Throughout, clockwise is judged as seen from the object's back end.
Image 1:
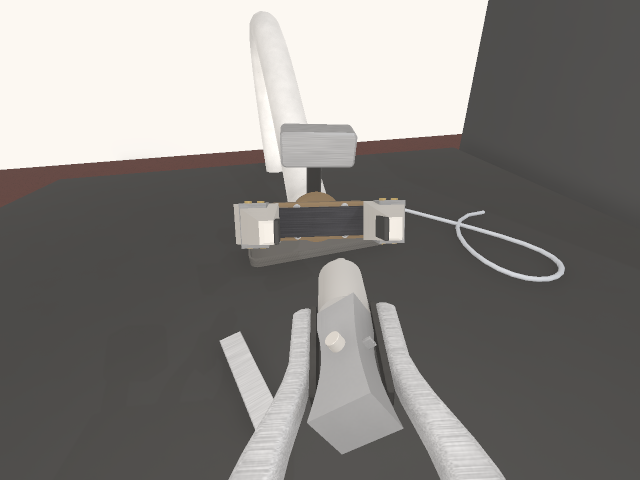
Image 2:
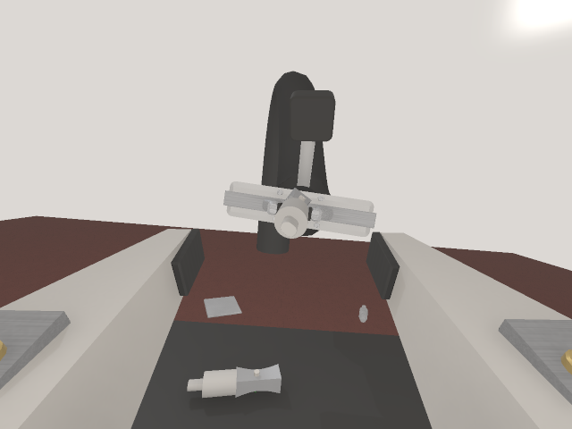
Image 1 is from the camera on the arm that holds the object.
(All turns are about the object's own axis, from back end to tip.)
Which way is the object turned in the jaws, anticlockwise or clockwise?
Anticlockwise

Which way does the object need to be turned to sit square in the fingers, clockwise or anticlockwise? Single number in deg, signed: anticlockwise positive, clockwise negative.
-29
